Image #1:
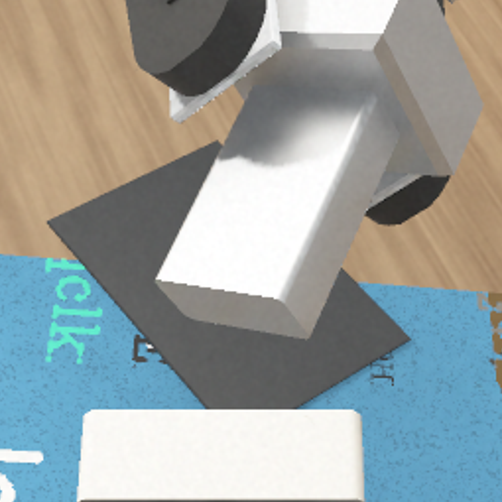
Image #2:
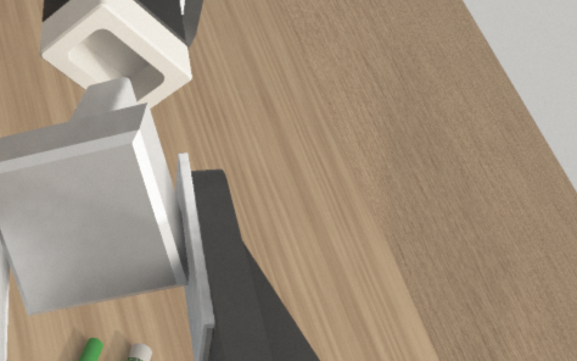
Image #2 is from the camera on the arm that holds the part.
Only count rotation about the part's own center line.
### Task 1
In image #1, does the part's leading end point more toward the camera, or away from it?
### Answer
toward
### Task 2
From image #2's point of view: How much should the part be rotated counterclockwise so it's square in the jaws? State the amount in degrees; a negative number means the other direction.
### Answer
-15
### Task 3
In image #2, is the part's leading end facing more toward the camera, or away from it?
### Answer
away
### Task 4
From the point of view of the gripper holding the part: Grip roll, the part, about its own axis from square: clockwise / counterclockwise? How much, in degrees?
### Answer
counterclockwise, 15°
